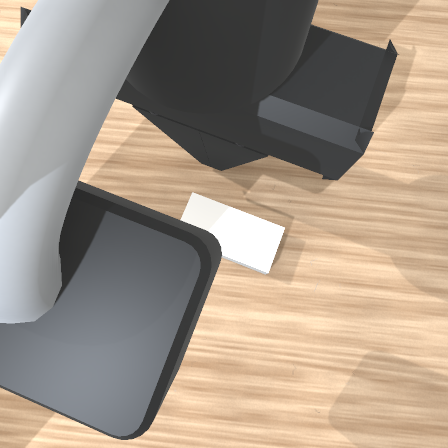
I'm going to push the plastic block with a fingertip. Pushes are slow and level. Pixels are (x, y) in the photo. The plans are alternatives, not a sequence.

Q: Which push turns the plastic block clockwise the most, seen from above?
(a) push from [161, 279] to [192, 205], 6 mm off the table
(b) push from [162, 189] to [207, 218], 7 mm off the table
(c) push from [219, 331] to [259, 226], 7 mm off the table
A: (a)
